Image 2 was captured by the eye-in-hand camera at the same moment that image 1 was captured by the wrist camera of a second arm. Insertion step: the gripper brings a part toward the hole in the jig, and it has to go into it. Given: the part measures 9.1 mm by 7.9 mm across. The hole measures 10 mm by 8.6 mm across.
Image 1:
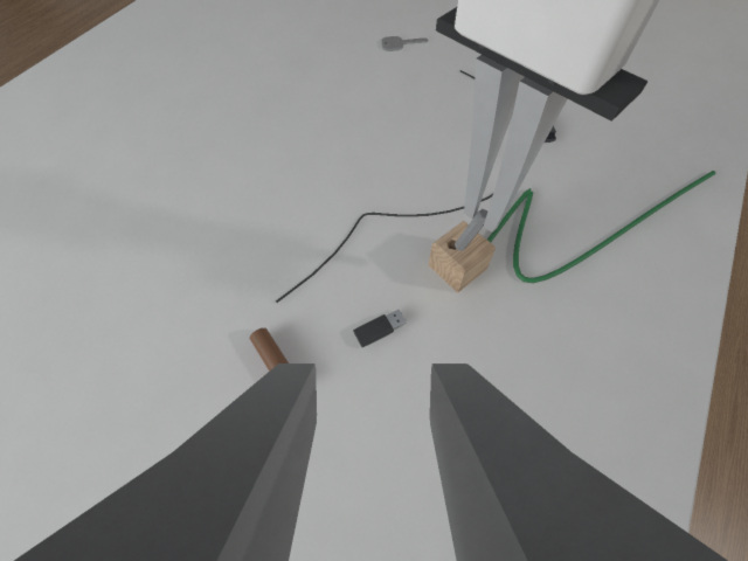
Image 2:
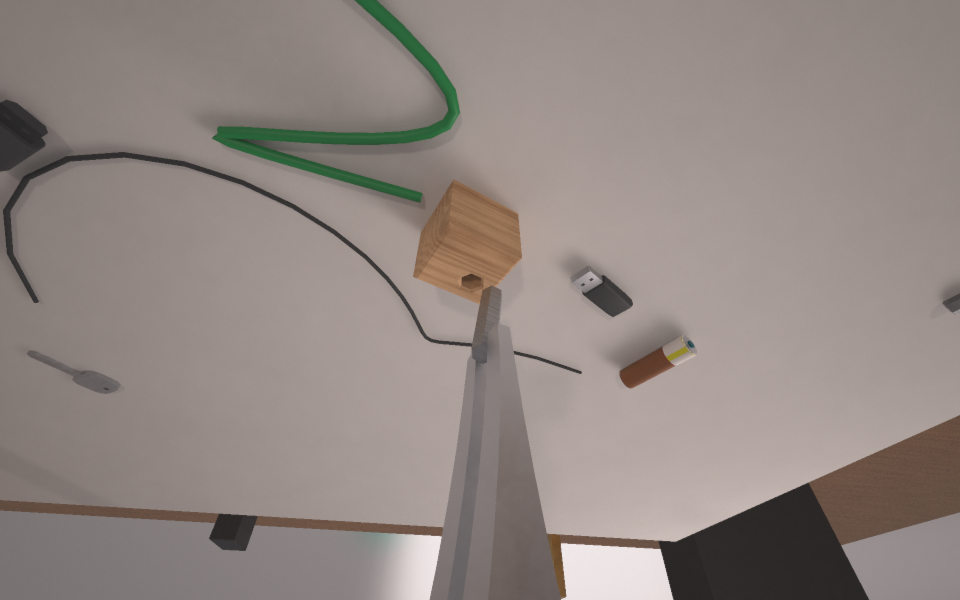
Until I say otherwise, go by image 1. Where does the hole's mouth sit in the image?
(453, 243)
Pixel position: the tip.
(459, 246)
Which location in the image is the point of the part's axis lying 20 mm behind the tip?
(472, 230)
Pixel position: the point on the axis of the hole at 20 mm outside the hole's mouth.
(457, 227)
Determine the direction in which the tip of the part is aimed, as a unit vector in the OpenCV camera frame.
[-0.26, 0.49, 0.84]
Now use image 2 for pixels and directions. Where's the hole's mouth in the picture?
(471, 283)
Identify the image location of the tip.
(492, 294)
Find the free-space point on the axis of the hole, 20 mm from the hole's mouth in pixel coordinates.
(469, 318)
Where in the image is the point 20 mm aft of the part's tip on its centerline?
(488, 322)
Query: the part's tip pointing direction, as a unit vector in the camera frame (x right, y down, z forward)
[0.10, -0.53, 0.84]
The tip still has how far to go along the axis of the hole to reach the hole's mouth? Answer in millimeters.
11.3 mm
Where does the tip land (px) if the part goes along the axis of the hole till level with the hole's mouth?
(492, 275)
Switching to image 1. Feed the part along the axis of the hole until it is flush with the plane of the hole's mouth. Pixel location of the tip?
(457, 255)
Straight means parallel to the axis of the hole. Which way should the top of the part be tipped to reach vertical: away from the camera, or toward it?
toward
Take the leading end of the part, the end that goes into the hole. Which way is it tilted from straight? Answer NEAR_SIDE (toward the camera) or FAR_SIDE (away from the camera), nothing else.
NEAR_SIDE
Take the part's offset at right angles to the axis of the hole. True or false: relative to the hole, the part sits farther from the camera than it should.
False
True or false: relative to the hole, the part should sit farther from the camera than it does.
True
